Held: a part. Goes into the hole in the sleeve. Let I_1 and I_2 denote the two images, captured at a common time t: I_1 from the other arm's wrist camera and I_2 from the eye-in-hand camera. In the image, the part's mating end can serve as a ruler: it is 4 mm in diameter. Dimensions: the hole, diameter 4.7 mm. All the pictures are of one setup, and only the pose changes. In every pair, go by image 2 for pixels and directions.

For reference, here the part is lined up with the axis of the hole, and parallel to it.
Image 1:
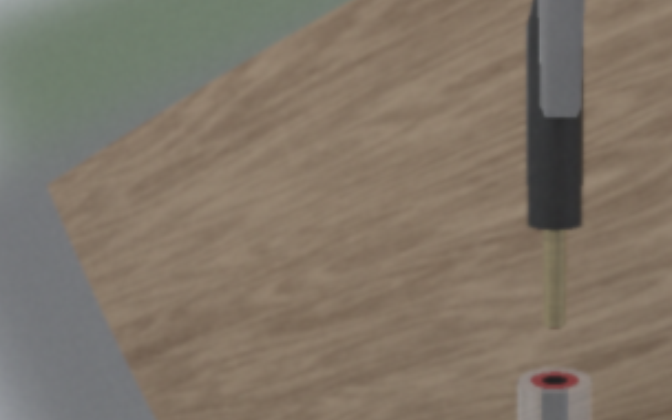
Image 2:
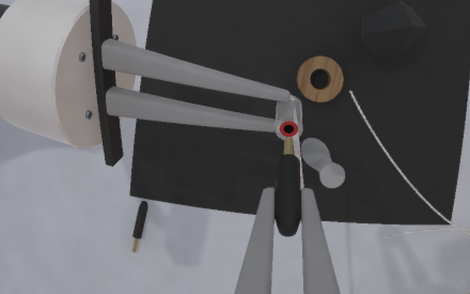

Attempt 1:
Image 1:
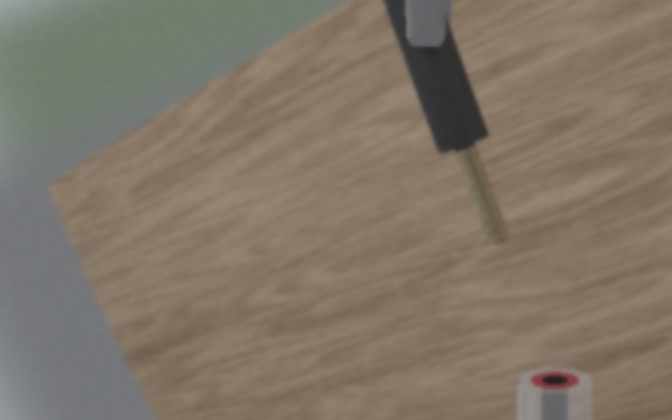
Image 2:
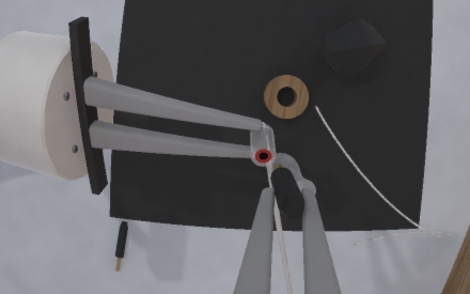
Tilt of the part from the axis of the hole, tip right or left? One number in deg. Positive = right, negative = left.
-3
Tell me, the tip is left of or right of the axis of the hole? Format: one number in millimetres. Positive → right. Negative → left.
6.3
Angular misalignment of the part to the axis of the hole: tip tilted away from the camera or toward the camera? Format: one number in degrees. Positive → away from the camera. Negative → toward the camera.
20

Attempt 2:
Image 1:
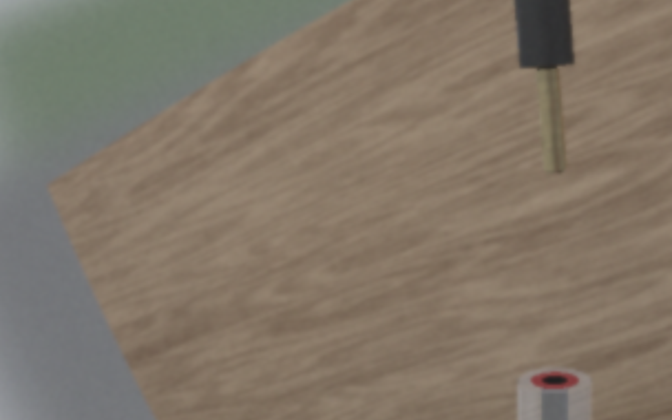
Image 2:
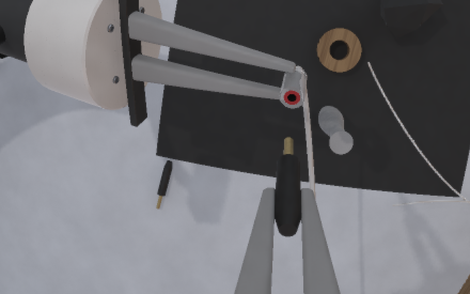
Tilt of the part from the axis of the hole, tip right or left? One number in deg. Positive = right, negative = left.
-4
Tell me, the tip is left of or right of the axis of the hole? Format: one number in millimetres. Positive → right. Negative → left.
1.7
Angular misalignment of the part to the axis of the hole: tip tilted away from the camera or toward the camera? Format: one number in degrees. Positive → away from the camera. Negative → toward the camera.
5
